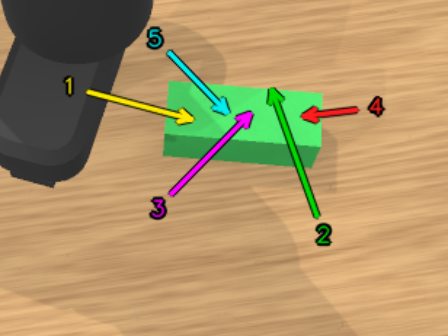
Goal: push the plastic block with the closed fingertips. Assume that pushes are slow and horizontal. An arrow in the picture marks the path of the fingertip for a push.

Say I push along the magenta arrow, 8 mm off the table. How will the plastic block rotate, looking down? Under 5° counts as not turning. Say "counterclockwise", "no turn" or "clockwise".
clockwise
